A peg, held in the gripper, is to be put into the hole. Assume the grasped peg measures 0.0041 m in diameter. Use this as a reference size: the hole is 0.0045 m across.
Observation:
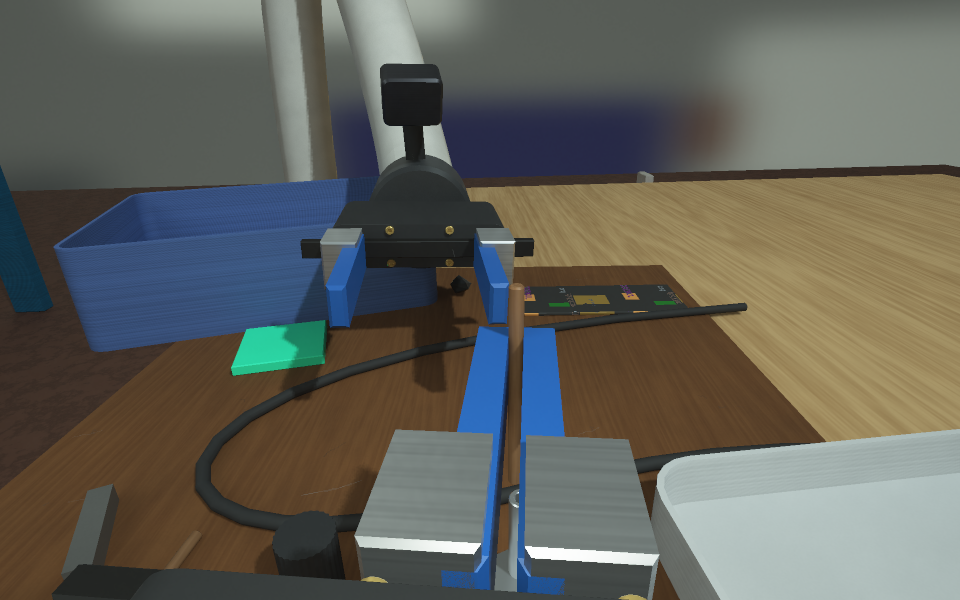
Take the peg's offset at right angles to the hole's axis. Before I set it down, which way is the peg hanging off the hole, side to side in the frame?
Left
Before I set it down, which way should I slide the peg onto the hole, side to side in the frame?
Right
